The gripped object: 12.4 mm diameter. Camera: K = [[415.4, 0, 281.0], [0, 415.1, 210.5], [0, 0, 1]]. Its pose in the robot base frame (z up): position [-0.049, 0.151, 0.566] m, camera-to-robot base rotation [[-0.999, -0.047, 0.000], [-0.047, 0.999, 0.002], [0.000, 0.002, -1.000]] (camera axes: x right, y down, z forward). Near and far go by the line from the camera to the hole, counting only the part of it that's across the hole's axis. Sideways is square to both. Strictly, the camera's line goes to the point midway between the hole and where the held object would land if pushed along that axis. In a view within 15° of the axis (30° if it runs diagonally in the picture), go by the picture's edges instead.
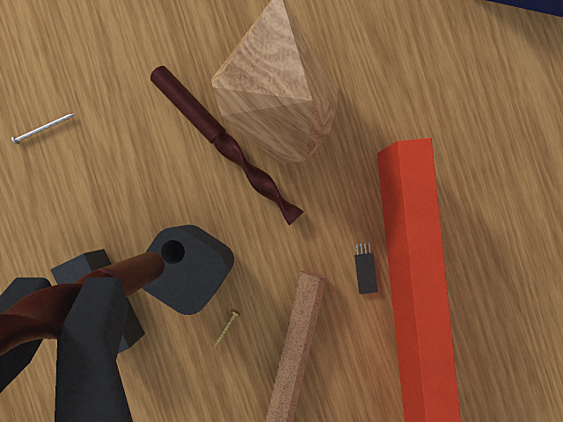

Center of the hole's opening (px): [172, 251]
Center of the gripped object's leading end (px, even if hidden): [150, 265]
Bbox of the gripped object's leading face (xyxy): [139, 254, 162, 276]
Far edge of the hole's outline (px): [161, 256]
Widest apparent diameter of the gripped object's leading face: 23 px
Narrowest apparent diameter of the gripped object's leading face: 22 px
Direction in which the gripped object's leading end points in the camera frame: [-0.05, 0.00, 1.00]
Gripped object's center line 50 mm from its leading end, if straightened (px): [102, 286]
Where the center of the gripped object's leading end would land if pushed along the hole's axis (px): [172, 256]
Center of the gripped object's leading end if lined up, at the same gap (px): [151, 260]
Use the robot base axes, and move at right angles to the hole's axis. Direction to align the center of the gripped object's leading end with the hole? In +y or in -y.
-y
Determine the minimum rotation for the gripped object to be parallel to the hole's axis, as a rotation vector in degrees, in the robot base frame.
[0, 3, 0]
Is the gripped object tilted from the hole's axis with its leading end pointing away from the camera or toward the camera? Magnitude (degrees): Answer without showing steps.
Away, 3°
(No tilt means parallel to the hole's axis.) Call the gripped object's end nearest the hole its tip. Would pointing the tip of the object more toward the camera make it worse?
No
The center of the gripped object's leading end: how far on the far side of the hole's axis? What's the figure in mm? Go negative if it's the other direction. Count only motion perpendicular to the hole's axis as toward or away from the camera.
0.9
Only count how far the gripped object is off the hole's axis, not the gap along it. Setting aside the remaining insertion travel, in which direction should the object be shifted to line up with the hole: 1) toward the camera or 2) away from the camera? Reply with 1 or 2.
1
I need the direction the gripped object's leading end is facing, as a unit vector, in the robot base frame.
[0.05, 0.01, -1.00]
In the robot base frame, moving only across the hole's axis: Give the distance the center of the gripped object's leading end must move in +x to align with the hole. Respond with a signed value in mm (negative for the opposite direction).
0.1
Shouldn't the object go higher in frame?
Yes
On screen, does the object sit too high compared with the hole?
No
